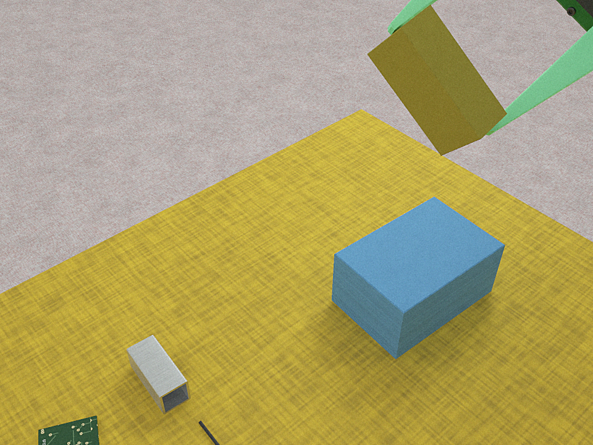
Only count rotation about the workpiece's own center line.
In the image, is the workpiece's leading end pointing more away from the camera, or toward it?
Toward
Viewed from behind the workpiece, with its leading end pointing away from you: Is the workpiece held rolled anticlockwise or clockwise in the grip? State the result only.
Anticlockwise
